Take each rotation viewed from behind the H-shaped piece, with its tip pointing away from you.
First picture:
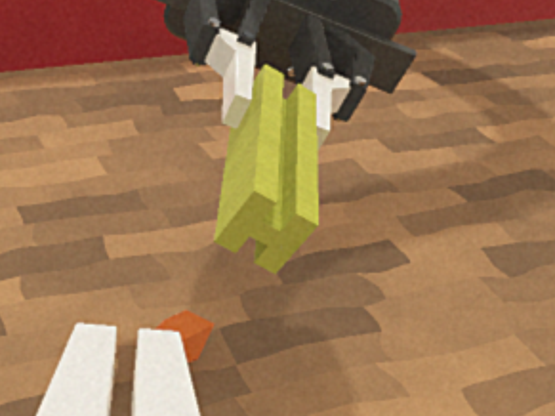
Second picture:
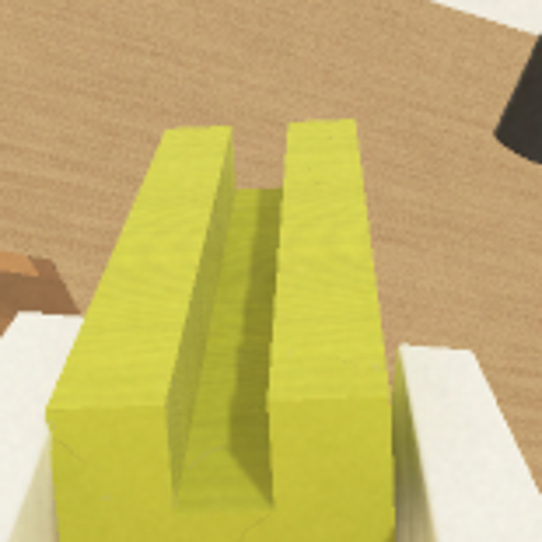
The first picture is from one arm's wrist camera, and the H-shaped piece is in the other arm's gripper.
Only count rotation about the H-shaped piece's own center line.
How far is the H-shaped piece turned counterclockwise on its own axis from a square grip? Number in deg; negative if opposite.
+8
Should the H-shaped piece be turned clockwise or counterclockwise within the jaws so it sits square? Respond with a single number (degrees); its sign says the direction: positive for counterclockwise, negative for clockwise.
-8
